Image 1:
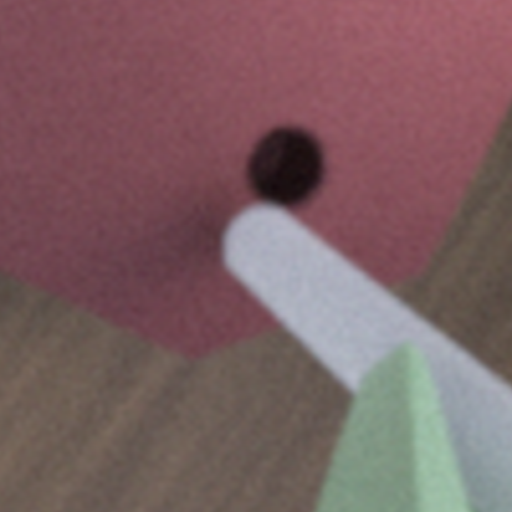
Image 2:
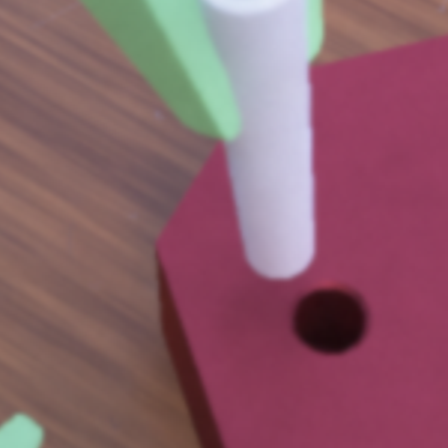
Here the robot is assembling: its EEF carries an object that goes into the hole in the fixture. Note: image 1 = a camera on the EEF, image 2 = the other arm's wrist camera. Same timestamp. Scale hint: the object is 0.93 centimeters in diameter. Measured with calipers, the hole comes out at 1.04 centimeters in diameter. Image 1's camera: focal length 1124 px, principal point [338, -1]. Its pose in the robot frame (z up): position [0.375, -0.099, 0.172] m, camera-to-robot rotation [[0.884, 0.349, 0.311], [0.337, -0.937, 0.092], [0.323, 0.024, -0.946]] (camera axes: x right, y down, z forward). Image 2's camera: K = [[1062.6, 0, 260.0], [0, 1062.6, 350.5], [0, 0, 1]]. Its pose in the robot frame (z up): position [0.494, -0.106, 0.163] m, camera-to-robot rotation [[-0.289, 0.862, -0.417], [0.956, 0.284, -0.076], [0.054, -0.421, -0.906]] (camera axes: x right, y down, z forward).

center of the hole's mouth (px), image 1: [289, 168]
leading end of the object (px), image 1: [259, 243]
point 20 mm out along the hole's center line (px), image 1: [337, 196]
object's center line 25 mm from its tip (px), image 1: [351, 323]
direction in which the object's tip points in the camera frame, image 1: [-0.45, -0.15, 0.88]
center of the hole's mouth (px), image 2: [330, 317]
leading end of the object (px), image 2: [279, 246]
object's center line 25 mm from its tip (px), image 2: [269, 162]
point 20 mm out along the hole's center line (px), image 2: [348, 245]
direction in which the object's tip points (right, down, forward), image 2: [0.06, 0.29, 0.96]
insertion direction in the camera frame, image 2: [-0.05, 0.42, 0.91]
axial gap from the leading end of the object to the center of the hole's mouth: 9.3 mm
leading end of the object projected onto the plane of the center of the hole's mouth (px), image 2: [274, 279]
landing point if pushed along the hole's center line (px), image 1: [241, 227]
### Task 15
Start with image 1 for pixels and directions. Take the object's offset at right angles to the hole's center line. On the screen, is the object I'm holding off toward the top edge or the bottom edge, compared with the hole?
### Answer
bottom
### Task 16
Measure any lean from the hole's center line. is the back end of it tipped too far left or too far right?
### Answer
right
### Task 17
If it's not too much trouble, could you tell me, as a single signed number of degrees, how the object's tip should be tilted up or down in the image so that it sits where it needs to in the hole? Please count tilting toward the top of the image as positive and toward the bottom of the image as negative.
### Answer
-7°
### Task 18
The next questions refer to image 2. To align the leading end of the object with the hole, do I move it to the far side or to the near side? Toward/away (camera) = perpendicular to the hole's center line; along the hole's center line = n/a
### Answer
near side
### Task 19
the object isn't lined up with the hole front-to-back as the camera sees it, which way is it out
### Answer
back, away from the camera
